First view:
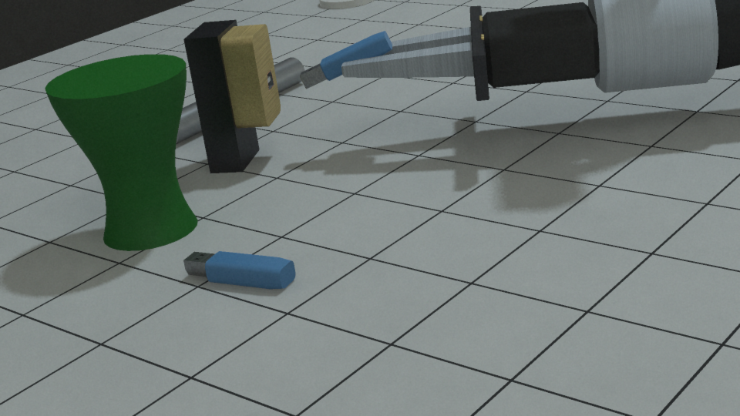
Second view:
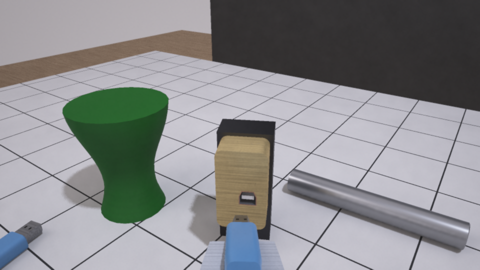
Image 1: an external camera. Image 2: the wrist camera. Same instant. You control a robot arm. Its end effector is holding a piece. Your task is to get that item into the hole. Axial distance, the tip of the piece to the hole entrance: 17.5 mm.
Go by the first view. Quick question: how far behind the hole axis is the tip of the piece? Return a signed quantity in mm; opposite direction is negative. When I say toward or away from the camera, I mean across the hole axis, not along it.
-1

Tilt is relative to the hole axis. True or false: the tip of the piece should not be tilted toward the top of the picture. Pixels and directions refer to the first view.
False

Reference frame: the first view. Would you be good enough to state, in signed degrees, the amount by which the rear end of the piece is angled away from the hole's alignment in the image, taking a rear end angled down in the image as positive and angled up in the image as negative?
-21°

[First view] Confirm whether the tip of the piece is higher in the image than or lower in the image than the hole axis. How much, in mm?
1 mm lower

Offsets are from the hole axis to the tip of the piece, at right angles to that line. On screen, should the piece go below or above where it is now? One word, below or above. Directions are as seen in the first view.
above
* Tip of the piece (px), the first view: (303, 80)
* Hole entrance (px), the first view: (270, 80)
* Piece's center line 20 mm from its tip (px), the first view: (339, 63)
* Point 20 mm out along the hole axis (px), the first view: (308, 77)
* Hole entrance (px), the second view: (247, 198)
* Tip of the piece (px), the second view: (241, 222)
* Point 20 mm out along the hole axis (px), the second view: (242, 224)
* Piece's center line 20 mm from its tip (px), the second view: (241, 240)
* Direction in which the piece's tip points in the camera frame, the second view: [-0.02, -0.11, 0.99]
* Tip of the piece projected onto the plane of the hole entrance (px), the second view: (245, 199)
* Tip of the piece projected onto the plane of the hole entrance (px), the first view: (269, 82)

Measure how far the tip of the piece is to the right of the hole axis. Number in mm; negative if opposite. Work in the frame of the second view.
-1
